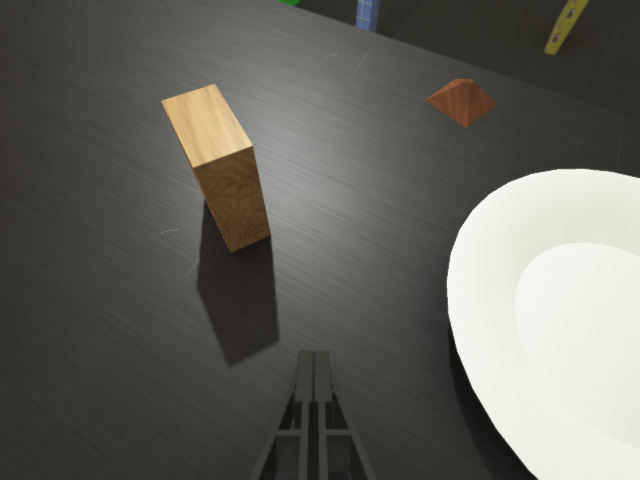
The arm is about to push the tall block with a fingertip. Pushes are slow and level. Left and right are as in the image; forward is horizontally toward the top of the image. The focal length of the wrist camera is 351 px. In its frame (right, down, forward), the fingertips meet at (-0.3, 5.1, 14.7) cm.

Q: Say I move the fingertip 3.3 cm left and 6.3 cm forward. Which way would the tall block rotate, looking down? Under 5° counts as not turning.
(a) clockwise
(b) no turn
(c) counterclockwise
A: b

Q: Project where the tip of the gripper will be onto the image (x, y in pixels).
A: (248, 232)

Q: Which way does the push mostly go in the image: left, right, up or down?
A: up

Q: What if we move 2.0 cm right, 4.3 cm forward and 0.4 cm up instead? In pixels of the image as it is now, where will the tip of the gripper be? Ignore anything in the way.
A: (357, 265)
